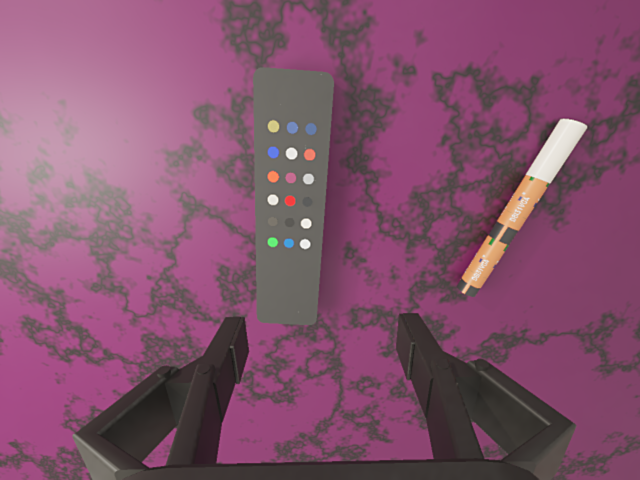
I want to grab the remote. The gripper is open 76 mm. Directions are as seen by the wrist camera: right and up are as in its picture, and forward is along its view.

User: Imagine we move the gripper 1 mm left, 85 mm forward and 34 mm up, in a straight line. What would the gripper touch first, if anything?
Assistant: The remote

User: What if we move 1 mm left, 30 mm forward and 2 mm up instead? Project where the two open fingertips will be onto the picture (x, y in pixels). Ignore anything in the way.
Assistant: (257, 314) and (381, 312)

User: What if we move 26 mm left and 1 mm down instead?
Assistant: (195, 335) and (344, 332)
